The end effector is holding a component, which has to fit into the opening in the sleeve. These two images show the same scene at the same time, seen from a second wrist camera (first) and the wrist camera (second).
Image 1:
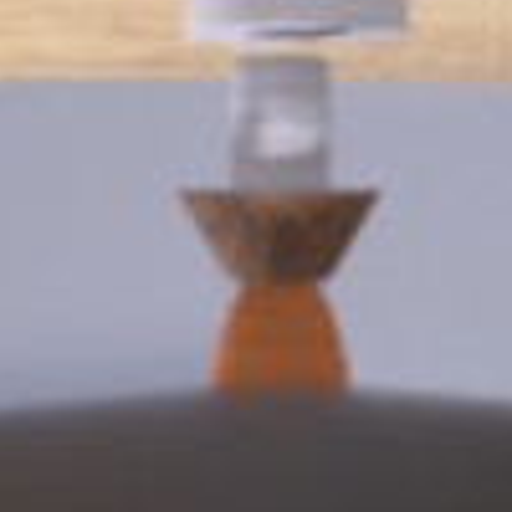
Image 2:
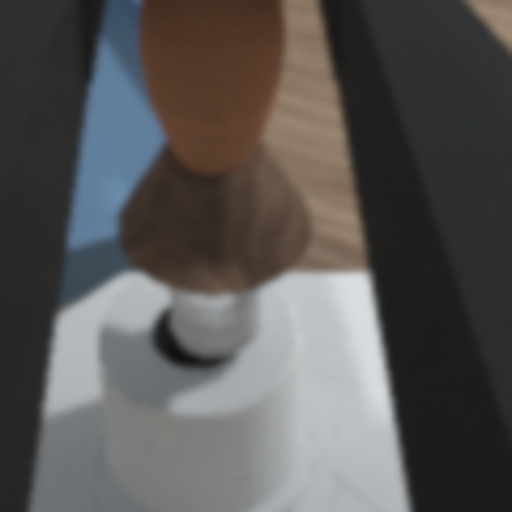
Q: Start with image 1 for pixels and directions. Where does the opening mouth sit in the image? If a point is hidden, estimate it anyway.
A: (299, 34)

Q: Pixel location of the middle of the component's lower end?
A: (279, 57)

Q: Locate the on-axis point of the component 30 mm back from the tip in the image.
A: (279, 328)

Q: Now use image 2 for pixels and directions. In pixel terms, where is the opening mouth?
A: (198, 331)

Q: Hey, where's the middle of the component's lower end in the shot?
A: (215, 322)

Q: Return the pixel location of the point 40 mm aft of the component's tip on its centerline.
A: (212, 29)

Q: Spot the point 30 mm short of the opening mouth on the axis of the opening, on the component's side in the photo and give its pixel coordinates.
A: (187, 118)

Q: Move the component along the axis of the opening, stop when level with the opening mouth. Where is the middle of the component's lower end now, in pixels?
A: (216, 339)

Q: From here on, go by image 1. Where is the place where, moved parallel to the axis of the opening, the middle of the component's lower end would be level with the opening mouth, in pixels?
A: (279, 33)

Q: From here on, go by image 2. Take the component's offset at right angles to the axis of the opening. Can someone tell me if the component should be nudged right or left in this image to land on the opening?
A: It should be nudged left.

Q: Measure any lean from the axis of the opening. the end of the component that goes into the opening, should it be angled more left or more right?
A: right

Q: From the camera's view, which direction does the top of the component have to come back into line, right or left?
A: Left

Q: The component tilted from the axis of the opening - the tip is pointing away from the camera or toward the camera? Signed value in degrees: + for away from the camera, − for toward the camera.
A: 1.5
